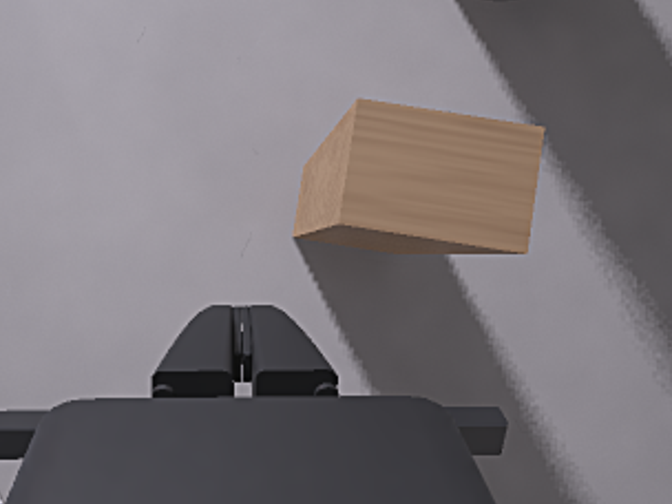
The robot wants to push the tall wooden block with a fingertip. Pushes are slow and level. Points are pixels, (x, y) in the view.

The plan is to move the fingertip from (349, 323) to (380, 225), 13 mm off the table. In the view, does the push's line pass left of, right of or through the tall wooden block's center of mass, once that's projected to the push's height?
Right of it

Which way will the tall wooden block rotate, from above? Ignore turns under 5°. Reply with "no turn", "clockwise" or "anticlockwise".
anticlockwise
